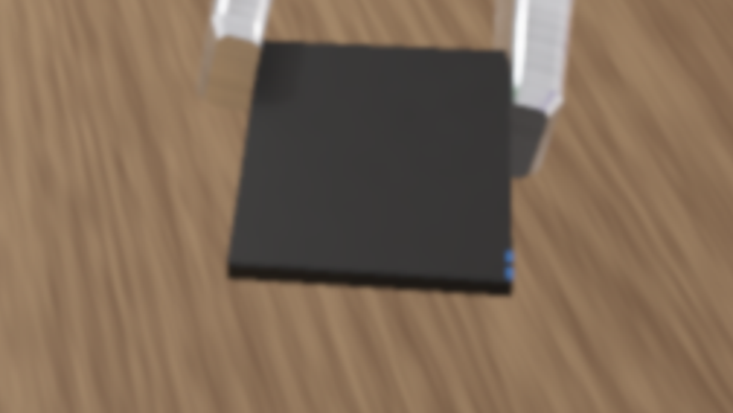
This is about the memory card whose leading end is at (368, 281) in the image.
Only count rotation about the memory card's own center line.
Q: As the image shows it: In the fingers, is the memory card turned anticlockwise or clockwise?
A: anticlockwise
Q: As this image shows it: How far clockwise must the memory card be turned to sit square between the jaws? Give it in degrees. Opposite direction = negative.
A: +11.5
